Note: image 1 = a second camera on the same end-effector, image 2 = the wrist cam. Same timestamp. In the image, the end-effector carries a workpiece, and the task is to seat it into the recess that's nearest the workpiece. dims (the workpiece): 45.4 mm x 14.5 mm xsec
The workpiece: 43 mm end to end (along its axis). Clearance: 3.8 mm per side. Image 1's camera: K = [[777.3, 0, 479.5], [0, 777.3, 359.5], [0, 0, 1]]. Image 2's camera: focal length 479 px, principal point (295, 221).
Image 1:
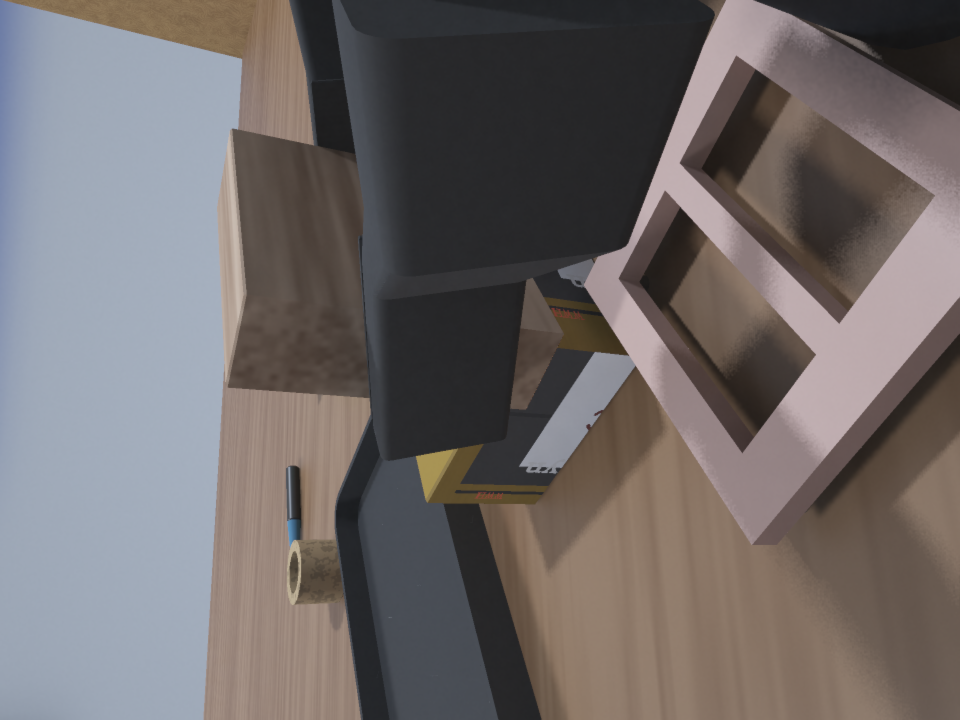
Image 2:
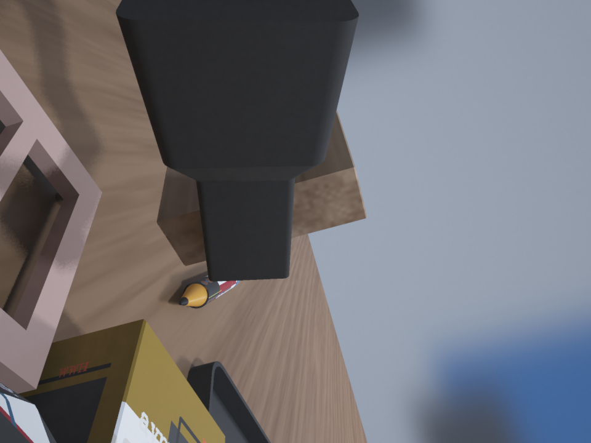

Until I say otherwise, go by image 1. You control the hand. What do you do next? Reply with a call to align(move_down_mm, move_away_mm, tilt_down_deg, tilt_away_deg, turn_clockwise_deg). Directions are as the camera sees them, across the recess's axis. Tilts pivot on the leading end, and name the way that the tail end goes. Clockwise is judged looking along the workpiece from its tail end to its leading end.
align(-0.5, -0.3, 0, 0, 0)
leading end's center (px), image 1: (500, 283)
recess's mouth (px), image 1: (700, 310)
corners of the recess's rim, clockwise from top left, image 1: (665, 190), (816, 354), (742, 453), (618, 278)
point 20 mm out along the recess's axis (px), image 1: (611, 296)
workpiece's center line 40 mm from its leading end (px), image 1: (252, 246)
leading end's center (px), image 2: (179, 183)
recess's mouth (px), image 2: (32, 225)
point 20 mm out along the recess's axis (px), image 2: (100, 204)
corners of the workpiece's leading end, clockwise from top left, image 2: (176, 116), (196, 157), (184, 266), (155, 222)
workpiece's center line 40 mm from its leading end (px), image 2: (330, 141)
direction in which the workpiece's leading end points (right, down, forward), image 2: [-0.96, 0.26, 0.11]
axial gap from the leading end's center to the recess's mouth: 41.8 mm
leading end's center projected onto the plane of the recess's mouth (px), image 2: (33, 226)
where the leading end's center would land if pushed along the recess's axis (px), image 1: (698, 312)
